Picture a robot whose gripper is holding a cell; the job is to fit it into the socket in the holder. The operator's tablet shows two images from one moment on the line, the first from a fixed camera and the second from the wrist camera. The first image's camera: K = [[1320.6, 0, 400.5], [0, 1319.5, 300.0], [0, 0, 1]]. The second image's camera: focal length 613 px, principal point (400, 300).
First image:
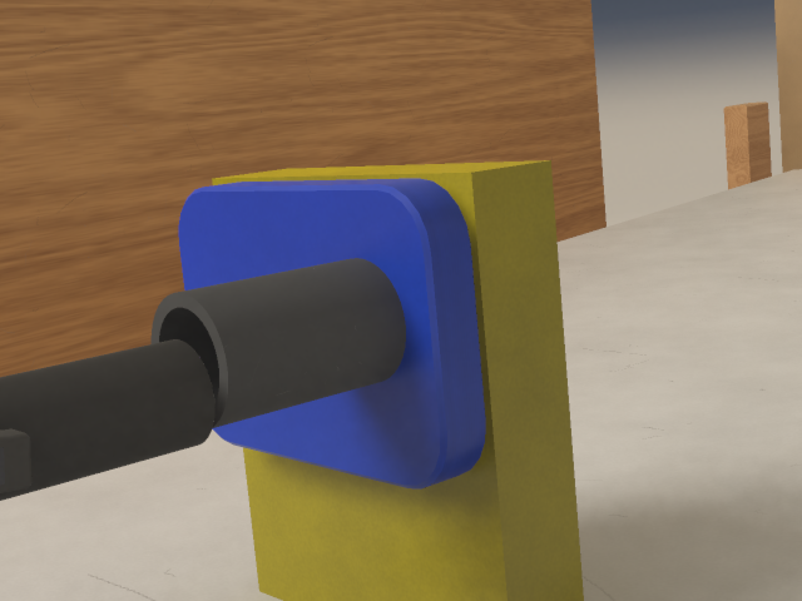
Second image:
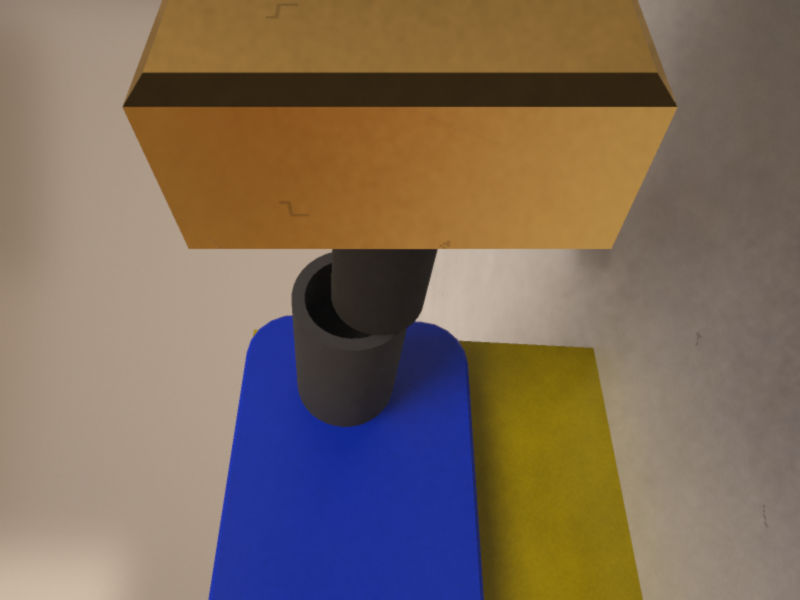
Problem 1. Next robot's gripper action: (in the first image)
Move the cell 4.9 mm toward the top of the picture and 1.1 mm nearer to the camera. Then guide it straight in.

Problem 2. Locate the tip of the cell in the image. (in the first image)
(186, 392)

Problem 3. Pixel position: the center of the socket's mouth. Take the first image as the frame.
(188, 362)

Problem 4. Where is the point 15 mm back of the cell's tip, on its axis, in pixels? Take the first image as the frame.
(106, 412)

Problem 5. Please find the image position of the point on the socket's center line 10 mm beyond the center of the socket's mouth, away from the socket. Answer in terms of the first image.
(136, 374)

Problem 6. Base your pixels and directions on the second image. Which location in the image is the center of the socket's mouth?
(352, 297)

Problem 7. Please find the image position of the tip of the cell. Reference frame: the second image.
(377, 296)

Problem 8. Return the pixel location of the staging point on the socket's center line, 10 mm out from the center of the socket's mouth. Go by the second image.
(354, 267)

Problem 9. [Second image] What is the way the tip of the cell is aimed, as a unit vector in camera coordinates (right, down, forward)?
[-0.11, 0.55, 0.83]

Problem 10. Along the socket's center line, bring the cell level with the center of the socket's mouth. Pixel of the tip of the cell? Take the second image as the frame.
(377, 298)

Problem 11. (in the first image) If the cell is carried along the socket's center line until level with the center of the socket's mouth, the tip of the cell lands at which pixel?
(191, 390)

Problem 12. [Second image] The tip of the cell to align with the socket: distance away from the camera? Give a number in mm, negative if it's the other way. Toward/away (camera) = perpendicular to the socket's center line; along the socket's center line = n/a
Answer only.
-0.3
